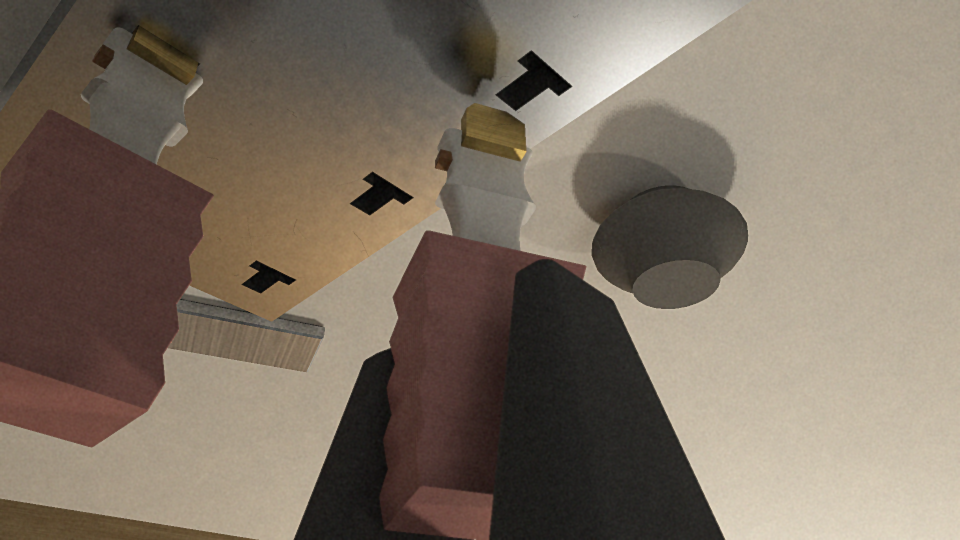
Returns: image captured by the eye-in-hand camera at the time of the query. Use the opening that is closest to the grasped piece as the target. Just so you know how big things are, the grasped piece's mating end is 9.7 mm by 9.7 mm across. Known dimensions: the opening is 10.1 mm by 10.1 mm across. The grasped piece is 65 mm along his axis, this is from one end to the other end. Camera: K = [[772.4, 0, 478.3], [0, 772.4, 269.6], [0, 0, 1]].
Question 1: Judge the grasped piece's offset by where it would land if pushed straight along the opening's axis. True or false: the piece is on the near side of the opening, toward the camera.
False
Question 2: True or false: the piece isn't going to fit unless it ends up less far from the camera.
True
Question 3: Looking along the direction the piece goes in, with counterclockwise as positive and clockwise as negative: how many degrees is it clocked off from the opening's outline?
25°
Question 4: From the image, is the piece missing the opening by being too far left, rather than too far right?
Yes
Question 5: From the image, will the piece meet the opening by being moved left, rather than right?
No
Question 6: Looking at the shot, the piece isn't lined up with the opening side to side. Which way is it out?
Left
